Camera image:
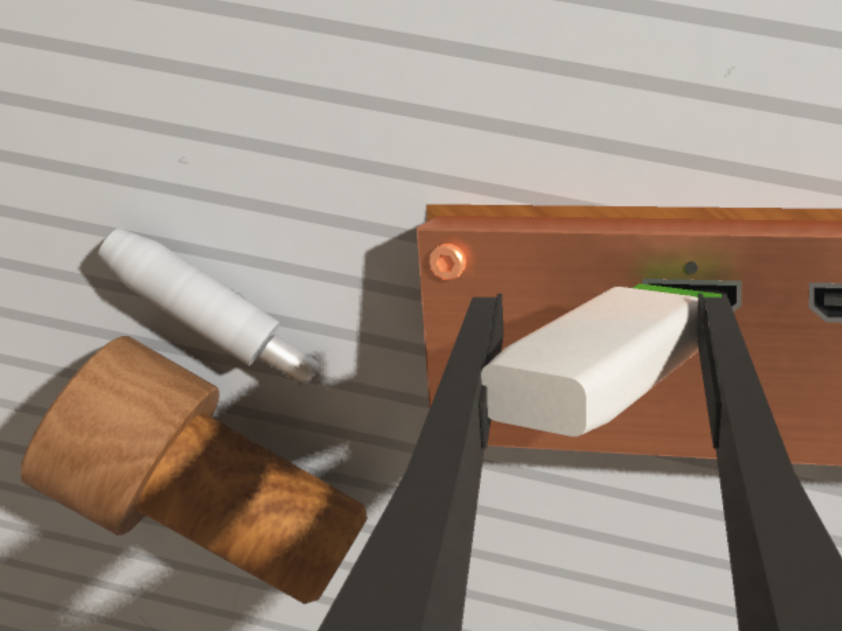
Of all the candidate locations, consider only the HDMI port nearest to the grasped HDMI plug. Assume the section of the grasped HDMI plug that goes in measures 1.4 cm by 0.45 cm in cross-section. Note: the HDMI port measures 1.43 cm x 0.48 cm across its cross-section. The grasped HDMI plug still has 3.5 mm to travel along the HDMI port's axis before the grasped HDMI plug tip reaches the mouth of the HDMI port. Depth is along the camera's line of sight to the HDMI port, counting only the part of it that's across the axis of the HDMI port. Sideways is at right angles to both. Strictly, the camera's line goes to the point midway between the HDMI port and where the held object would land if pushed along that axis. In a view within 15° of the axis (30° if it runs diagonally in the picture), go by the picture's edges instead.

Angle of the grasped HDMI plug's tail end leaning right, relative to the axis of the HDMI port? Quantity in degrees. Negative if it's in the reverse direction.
-14
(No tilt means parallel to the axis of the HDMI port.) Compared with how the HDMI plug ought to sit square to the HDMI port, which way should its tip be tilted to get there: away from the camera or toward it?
Away from the camera
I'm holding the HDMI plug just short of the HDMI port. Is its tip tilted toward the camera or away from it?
Toward the camera.
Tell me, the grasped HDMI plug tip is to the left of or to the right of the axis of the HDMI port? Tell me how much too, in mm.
left, 1 mm
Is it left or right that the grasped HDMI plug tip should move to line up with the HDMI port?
right
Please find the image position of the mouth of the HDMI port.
(691, 298)
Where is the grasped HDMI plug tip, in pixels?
(680, 302)
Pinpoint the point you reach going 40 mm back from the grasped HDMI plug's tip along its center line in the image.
(557, 383)
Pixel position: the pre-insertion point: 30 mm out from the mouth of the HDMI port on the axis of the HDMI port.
(664, 357)
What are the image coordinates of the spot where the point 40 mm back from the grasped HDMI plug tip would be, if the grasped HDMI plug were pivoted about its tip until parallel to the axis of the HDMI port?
(637, 388)
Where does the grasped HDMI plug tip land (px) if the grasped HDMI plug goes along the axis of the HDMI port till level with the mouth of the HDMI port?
(683, 296)
